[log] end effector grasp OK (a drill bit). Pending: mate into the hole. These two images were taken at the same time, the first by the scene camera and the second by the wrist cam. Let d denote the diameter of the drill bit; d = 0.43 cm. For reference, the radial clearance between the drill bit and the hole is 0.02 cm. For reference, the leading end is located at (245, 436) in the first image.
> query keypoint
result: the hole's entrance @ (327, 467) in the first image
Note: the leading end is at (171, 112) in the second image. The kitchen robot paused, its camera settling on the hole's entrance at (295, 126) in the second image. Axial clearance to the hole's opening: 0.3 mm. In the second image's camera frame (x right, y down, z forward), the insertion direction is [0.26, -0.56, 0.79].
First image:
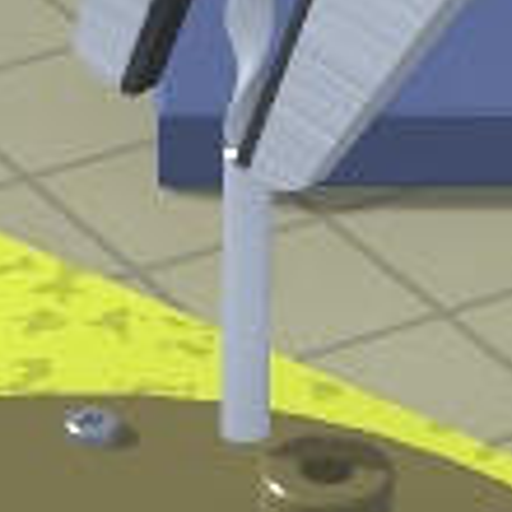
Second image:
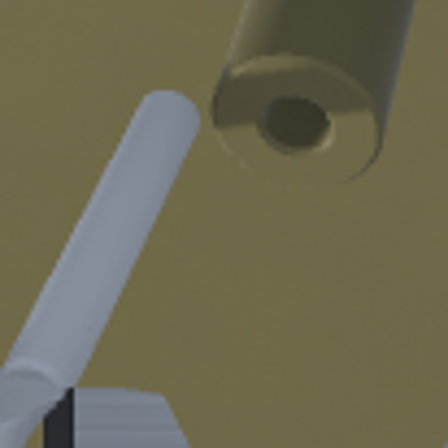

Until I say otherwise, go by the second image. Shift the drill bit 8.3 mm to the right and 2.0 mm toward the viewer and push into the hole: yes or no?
No. Tilt the drill bit's back end 4 degrees to the right and 3 degrees away from the viewer, pivoting on its leading end. Then make that move, and push it straight in.
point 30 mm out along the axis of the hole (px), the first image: (336, 170)
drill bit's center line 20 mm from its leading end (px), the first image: (247, 231)
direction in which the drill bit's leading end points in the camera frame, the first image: [0.02, 0.90, 0.43]
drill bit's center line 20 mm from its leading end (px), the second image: (77, 299)
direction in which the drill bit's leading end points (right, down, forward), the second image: [0.32, -0.49, 0.81]
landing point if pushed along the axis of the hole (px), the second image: (172, 109)
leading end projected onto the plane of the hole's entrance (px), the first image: (245, 439)
